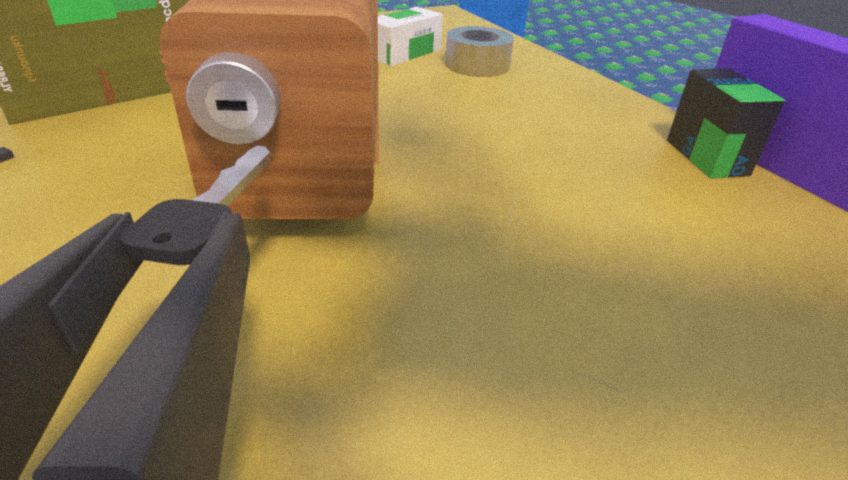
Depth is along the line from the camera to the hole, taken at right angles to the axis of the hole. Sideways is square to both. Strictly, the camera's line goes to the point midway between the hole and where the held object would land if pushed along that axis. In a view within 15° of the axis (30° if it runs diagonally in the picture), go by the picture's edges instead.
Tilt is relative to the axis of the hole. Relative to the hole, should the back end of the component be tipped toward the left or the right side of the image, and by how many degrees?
Toward the right side, 13.7 degrees

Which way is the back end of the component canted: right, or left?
It's canted left.

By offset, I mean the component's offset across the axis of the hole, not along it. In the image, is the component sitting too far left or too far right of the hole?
Right

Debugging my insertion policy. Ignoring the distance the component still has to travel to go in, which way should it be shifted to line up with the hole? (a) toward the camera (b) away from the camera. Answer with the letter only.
a

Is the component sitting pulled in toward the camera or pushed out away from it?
Pushed out away from the camera, 6.9 mm.

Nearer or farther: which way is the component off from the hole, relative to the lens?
Farther
